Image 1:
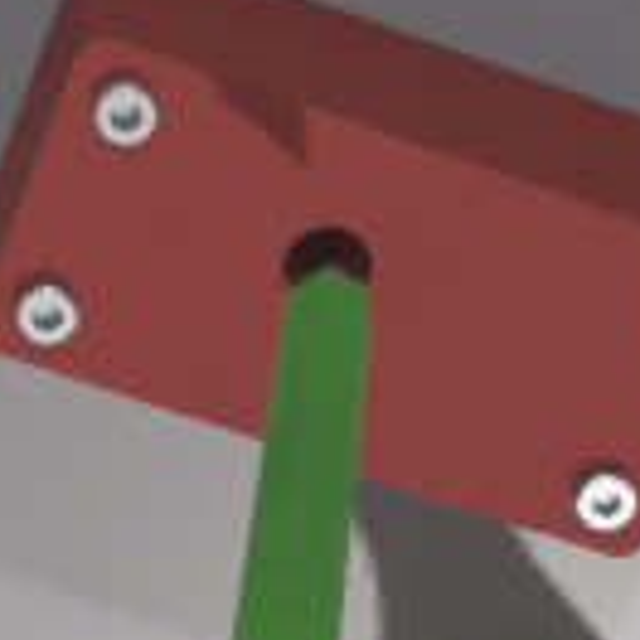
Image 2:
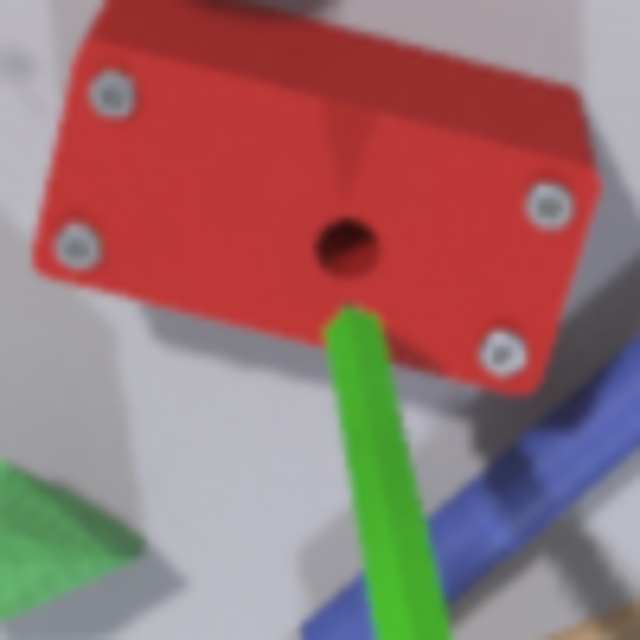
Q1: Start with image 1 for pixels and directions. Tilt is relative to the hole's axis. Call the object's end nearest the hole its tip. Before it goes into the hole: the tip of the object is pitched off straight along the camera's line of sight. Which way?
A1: Away from the lens
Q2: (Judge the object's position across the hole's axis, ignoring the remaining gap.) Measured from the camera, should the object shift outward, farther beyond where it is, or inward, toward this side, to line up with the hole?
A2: Outward
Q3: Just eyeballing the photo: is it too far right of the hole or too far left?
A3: It's too far right.
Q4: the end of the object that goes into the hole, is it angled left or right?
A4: right
